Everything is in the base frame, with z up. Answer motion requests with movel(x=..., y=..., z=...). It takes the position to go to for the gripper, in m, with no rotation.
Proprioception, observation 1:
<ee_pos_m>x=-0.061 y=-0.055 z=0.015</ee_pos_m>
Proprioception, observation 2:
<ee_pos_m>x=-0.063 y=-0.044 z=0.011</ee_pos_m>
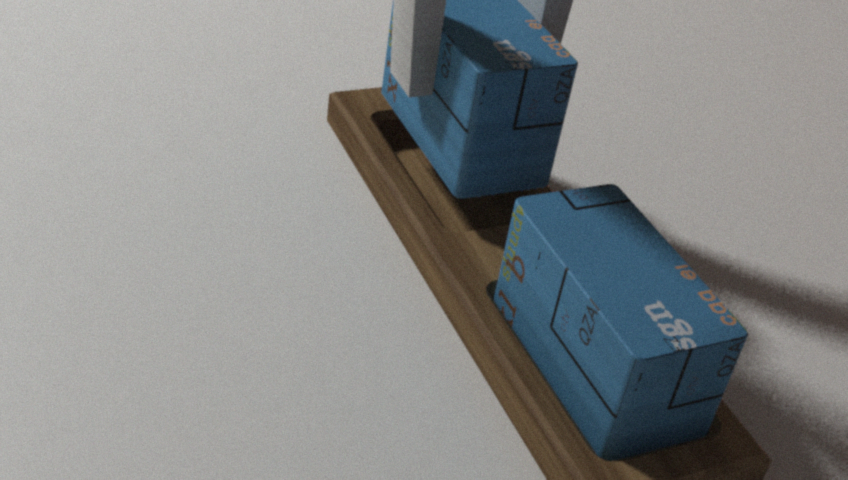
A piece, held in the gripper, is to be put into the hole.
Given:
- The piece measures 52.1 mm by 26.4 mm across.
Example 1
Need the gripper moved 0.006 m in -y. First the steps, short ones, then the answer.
Now at x=-0.063 y=-0.044 z=0.011
Move by x=0.000 y=-0.006 z=0.000
x: -0.063 + 0.000 = -0.063
y: -0.044 - 0.006 = -0.050
z: 0.011 + 0.000 = 0.011
Answer: movel(x=-0.063, y=-0.050, z=0.011)

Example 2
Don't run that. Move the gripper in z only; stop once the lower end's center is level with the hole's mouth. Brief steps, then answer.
Now at x=-0.063 y=-0.044 z=0.011
Move by x=0.000 y=0.000 z=-0.008
x: -0.063 + 0.000 = -0.063
y: -0.044 + 0.000 = -0.044
z: 0.011 - 0.008 = 0.003
Answer: movel(x=-0.063, y=-0.044, z=0.003)

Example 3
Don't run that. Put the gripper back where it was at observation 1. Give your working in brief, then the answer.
Now at x=-0.063 y=-0.044 z=0.011
Move by x=0.002 y=-0.011 z=0.004
x: -0.063 + 0.002 = -0.061
y: -0.044 - 0.011 = -0.055
z: 0.011 + 0.004 = 0.015
Answer: movel(x=-0.061, y=-0.055, z=0.015)
